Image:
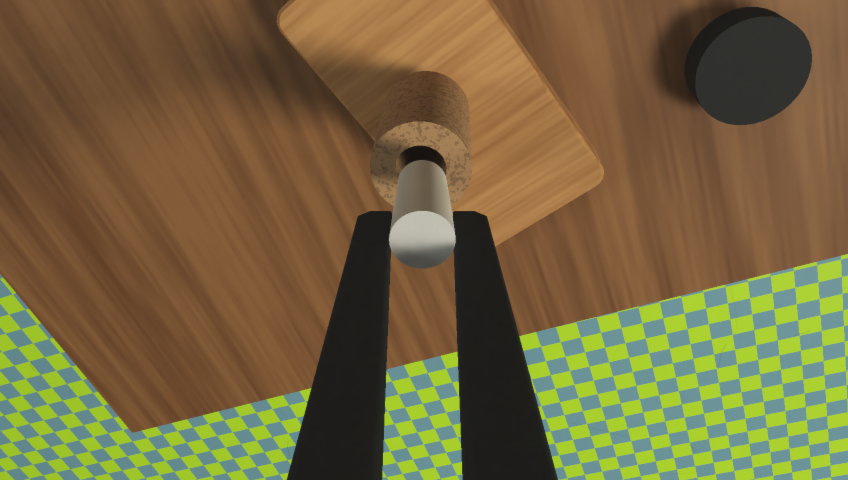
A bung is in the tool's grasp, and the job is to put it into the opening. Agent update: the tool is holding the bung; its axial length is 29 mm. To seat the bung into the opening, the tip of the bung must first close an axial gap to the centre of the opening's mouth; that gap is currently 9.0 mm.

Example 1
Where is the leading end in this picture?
(422, 182)
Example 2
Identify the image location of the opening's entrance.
(420, 169)
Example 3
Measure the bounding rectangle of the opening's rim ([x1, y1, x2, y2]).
[394, 145, 446, 192]
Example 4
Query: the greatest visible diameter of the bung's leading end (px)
48 px
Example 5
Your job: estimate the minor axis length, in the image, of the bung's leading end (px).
44 px
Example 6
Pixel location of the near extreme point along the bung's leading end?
(424, 160)
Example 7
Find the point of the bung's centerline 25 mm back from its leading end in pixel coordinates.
(422, 230)
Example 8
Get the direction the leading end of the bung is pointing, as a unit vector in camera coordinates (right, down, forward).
[0.00, -0.49, 0.87]
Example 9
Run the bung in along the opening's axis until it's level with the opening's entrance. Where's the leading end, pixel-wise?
(423, 166)
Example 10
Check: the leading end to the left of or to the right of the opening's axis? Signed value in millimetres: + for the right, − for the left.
1
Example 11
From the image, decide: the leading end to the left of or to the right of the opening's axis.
Right
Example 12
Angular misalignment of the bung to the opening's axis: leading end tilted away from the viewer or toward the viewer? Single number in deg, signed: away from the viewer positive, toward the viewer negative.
2
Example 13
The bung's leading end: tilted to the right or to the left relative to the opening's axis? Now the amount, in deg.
Left, 2 degrees
